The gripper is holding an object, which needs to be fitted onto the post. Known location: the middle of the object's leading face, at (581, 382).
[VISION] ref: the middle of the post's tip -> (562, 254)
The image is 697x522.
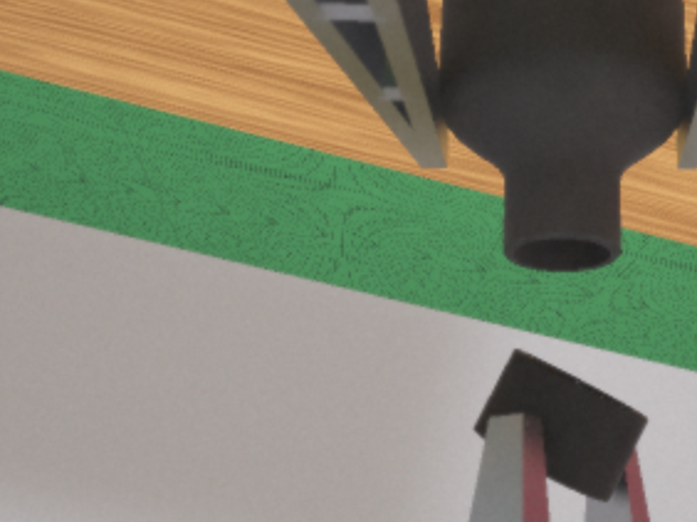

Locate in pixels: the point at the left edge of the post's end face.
(502, 254)

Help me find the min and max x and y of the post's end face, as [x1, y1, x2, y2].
[502, 235, 621, 272]

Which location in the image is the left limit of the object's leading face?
(514, 347)

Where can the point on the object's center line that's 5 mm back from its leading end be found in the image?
(563, 418)

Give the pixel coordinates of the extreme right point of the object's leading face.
(649, 418)

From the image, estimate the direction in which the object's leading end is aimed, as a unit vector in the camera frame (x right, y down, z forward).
[0.46, -0.88, 0.14]

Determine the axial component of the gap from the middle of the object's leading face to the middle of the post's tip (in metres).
0.0156 m

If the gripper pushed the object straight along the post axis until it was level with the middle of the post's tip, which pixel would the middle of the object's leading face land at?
(581, 266)

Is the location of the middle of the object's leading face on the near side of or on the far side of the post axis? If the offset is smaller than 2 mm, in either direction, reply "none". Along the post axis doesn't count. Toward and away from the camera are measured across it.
far side

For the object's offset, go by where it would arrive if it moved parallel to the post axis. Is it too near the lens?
No

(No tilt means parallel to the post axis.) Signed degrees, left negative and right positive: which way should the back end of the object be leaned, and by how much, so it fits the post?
+27.3°

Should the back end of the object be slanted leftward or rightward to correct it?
It should be slanted rightward.

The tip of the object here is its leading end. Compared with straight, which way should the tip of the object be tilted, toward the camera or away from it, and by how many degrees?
Away from the camera, 14.4°

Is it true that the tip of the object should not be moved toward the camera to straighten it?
Yes
